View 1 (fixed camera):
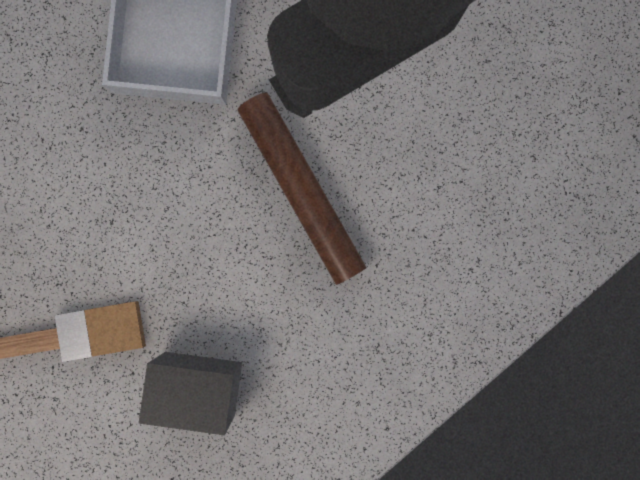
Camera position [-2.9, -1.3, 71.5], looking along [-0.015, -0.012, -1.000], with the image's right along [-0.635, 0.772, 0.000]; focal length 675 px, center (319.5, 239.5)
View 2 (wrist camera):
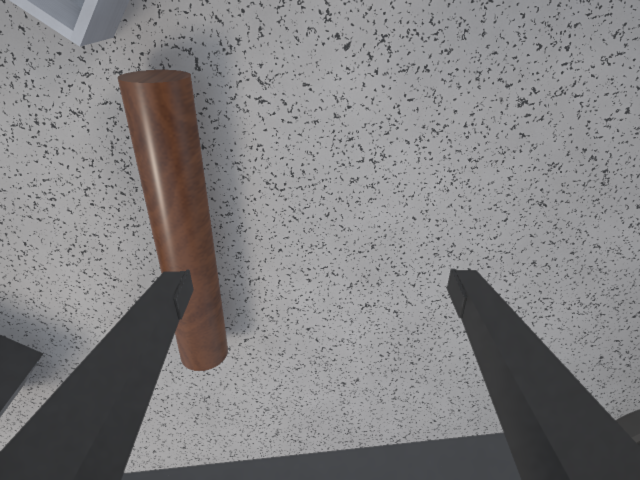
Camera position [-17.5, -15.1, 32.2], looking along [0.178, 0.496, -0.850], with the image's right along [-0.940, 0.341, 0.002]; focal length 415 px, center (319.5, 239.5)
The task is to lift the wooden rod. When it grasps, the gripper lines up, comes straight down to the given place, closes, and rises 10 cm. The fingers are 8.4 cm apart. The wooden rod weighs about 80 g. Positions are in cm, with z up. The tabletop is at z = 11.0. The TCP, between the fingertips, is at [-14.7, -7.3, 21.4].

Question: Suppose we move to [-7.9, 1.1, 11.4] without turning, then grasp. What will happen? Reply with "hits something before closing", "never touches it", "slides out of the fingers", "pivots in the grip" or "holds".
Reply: hits something before closing

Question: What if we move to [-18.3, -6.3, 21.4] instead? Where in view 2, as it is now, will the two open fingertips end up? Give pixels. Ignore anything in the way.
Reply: [307, 273] and [565, 272]

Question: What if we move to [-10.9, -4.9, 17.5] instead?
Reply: [166, 291] and [351, 290]

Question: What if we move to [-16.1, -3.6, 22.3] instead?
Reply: [272, 365] and [514, 364]

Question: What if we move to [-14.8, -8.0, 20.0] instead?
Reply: [194, 239] and [436, 238]

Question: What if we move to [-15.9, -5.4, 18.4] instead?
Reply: [259, 262] and [466, 261]

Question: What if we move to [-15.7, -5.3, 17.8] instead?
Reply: [258, 257] and [458, 256]

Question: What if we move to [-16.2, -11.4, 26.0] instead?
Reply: [84, 243] and [561, 241]
